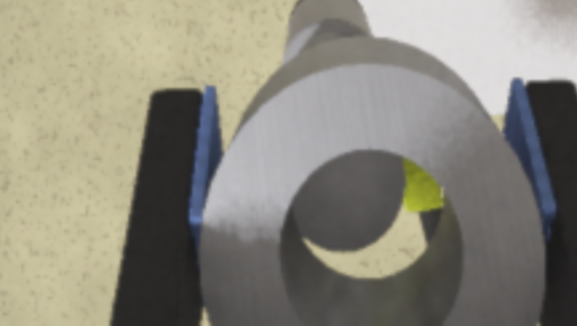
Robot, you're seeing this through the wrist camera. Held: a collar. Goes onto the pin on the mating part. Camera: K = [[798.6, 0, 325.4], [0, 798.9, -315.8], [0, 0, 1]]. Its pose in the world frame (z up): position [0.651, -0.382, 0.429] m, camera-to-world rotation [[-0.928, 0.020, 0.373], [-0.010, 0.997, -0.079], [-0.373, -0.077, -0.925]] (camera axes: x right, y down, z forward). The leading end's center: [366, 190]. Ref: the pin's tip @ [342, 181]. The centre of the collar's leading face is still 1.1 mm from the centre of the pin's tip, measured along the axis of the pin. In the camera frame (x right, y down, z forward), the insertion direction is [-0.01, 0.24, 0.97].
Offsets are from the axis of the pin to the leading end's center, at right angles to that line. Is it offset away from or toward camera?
Away
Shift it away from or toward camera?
Toward
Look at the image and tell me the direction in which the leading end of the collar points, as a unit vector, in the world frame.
[0.34, 0.17, -0.92]
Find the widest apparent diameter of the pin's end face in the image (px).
141
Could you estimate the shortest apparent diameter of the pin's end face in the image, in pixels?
125
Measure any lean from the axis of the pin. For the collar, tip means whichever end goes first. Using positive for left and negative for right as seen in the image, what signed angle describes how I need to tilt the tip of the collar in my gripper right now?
2°
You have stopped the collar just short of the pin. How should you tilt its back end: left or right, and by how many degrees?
Right, 2°
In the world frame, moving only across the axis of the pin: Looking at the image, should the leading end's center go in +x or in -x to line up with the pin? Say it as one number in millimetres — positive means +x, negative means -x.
3.2
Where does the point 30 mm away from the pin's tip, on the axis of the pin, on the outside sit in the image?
[352, 279]
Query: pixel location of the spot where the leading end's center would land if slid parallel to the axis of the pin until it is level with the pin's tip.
[366, 187]
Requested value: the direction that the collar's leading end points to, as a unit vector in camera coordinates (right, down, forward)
[0.02, 0.25, 0.97]
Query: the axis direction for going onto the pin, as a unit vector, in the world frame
[0.38, 0.17, -0.91]
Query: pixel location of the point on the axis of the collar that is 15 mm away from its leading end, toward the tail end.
[370, 233]
